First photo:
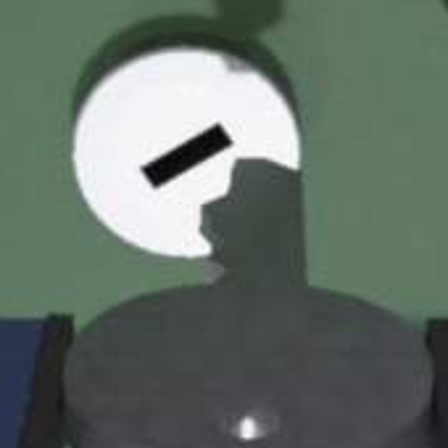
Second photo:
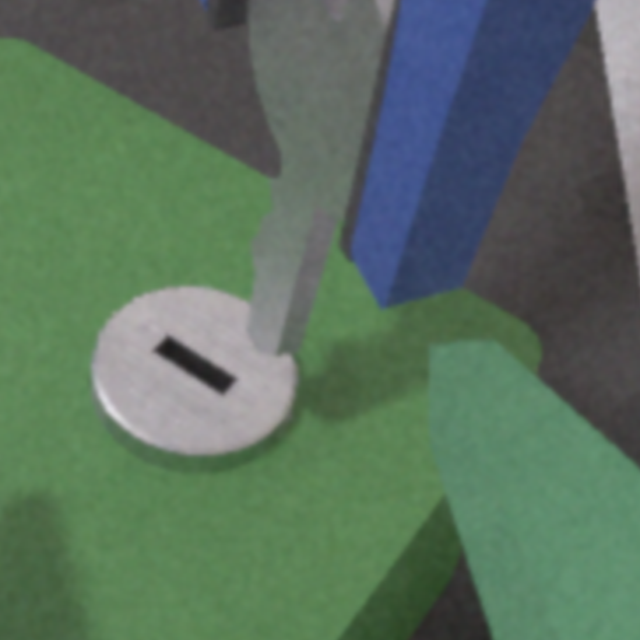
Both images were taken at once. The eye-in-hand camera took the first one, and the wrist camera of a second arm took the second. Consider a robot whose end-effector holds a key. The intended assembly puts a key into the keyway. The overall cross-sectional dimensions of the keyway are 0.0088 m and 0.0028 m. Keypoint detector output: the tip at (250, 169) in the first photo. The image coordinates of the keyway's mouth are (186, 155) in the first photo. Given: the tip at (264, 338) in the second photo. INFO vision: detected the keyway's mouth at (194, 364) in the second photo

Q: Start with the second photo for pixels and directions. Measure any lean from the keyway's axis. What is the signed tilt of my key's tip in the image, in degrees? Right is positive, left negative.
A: -2°
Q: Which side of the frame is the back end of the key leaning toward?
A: Right
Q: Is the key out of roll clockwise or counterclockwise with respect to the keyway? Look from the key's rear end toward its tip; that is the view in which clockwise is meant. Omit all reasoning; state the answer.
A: Clockwise
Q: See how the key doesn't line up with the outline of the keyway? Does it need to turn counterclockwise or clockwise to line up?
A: counterclockwise
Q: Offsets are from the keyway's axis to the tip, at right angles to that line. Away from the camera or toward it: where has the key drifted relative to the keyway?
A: Toward it
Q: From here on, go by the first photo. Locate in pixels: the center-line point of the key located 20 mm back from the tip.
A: (249, 275)
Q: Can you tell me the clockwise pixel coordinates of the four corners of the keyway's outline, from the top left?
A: (136, 167), (219, 119), (236, 144), (154, 191)
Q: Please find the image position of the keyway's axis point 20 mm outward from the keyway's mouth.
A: (177, 261)
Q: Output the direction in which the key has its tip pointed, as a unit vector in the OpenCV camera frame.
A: [-0.05, -0.32, 0.94]
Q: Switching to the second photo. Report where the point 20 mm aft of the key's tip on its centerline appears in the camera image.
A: (299, 199)
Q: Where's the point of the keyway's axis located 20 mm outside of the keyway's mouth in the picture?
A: (214, 239)
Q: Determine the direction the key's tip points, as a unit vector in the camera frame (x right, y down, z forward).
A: [-0.05, 0.67, 0.74]
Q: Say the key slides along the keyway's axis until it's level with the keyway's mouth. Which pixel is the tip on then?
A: (251, 400)
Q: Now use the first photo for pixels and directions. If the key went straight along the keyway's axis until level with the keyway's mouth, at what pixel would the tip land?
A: (251, 118)
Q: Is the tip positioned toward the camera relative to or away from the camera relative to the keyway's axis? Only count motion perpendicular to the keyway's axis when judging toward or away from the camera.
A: Toward
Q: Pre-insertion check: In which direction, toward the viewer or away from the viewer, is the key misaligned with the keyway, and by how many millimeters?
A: Toward the viewer, 3.9 mm
